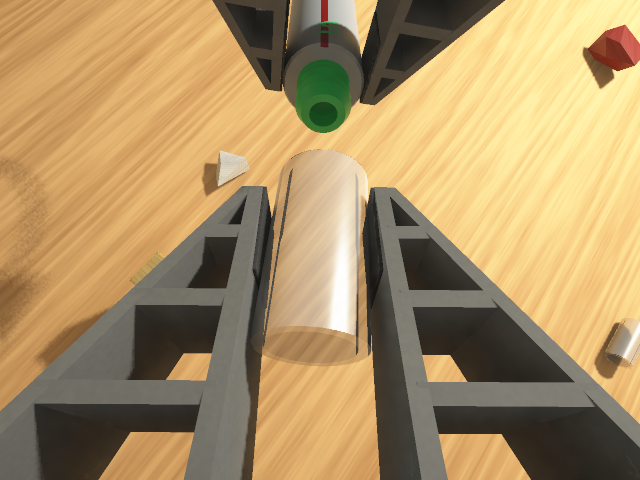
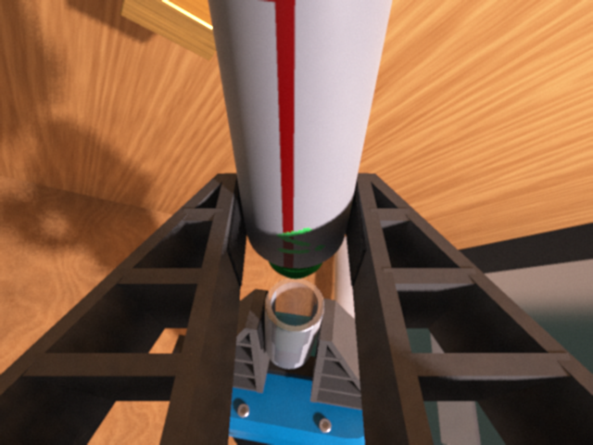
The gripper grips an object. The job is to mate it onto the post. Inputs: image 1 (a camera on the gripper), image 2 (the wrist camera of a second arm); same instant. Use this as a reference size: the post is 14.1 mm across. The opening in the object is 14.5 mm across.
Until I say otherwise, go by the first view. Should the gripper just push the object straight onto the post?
Not yet. Swing the object's tail end 3° right, pivoting on its leading end. Then guide it straight on.
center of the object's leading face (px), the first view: [323, 182]
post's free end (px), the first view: [323, 114]
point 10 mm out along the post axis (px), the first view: [323, 141]
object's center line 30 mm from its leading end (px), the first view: [312, 319]
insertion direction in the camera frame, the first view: [0.00, -0.82, 0.58]
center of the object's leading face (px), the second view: [294, 303]
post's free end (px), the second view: [295, 260]
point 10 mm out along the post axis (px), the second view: [295, 280]
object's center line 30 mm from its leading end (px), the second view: [289, 339]
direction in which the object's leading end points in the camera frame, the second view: [0.07, -0.64, -0.76]
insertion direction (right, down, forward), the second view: [0.01, -0.65, -0.76]
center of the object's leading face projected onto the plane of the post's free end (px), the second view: [295, 260]
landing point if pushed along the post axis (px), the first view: [323, 114]
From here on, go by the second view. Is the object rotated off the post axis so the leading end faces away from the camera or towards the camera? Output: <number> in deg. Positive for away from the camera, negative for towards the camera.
-1
